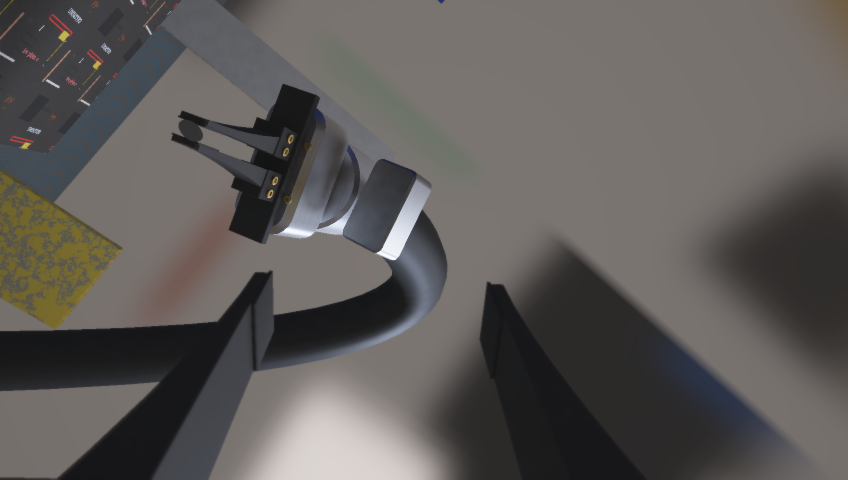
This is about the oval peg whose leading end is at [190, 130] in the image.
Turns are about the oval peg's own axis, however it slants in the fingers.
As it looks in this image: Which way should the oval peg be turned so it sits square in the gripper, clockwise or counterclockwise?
Counterclockwise

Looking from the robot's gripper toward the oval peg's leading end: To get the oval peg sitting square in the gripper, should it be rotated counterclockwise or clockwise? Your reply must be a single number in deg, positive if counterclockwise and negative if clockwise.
-20.7
